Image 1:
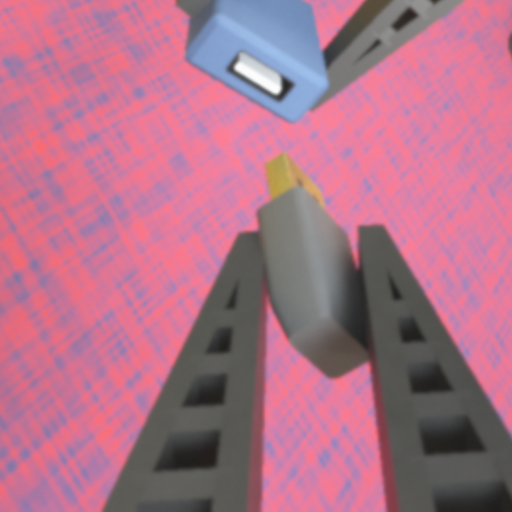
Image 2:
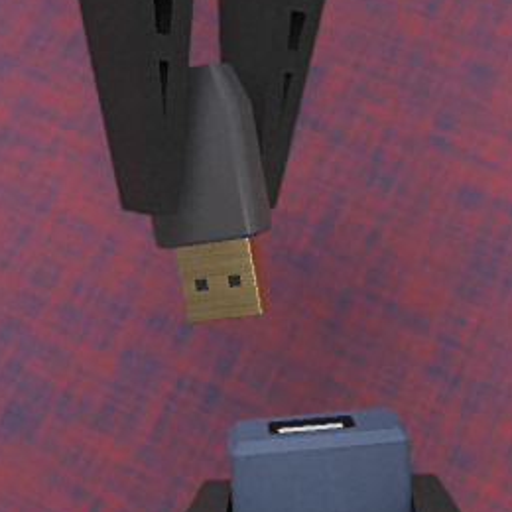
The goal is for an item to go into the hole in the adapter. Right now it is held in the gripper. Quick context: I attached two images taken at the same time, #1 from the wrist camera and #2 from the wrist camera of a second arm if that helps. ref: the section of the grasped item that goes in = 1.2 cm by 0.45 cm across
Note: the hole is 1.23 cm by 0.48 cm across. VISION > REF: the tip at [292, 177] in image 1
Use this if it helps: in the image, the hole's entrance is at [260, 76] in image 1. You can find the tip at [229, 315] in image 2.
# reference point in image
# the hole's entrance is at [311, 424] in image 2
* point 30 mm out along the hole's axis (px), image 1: [264, 168]
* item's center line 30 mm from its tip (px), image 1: [321, 309]
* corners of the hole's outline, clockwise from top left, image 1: [241, 50], [294, 83], [279, 102], [226, 69]
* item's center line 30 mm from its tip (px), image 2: [193, 119]
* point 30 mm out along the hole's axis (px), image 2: [301, 225]
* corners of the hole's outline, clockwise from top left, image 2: [269, 422], [349, 415], [354, 426], [271, 434]
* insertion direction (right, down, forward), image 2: [0.04, 0.99, 0.15]
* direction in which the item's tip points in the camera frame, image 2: [0.16, 0.98, 0.15]
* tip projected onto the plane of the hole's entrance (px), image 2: [236, 417]
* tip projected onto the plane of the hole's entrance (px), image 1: [288, 128]

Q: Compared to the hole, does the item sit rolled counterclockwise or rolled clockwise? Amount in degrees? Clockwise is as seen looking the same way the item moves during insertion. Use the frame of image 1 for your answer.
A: clockwise, 20°

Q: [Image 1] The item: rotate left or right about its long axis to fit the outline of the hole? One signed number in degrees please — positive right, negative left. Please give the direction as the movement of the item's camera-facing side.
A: -20

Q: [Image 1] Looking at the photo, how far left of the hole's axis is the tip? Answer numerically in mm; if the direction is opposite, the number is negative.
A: -4.6

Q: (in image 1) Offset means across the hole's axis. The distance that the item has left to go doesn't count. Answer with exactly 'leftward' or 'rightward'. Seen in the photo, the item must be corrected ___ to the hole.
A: leftward

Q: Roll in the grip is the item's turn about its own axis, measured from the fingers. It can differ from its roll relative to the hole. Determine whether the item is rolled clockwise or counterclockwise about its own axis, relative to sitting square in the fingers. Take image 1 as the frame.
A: counterclockwise

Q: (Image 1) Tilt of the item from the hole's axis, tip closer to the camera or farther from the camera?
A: closer

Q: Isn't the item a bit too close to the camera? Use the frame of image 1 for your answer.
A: No

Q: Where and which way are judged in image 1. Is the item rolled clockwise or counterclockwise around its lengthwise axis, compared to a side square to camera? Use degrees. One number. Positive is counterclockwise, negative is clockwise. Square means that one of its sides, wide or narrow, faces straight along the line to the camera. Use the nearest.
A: 24

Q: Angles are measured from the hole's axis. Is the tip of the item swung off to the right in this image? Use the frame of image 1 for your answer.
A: No.

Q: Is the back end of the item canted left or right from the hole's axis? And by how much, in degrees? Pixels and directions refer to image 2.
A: left, 7°

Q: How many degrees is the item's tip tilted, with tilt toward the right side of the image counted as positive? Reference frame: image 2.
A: 7°
